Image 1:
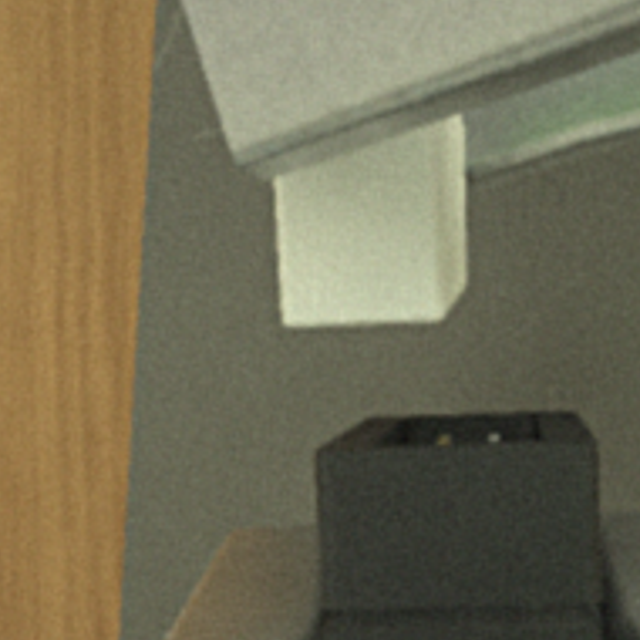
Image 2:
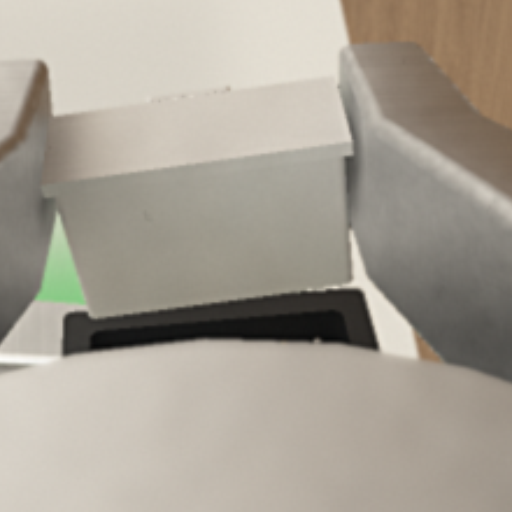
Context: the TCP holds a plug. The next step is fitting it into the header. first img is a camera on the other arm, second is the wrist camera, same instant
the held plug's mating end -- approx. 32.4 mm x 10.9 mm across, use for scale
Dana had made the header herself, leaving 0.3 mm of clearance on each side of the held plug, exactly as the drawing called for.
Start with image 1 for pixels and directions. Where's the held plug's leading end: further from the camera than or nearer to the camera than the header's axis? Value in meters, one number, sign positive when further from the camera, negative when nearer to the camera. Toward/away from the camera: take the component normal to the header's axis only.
0.0007
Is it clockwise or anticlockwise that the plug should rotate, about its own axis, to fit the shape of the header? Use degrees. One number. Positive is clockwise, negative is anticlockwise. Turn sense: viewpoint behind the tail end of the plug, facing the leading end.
-1
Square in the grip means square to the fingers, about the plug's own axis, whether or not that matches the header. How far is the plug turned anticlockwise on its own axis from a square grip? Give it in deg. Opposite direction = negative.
2
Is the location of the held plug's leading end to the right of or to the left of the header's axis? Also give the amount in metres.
0.0057 m left
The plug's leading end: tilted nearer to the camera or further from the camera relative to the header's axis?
further
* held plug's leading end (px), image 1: (386, 304)
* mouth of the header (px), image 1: (464, 427)
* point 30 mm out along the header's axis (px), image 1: (451, 29)
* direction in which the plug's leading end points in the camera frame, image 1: [0.04, 0.98, 0.19]
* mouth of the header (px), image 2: (220, 356)
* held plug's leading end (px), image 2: (217, 269)
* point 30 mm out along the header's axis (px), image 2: (214, 181)
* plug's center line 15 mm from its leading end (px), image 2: (201, 182)
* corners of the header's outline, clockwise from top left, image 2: (89, 331), (341, 308), (360, 382), (90, 407)
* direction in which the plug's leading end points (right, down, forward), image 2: [0.15, 0.79, 0.59]
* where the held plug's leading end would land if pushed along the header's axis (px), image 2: (219, 319)
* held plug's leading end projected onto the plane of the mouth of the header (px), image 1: (391, 429)
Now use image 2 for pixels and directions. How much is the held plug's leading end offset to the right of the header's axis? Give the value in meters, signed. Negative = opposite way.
-0.0001
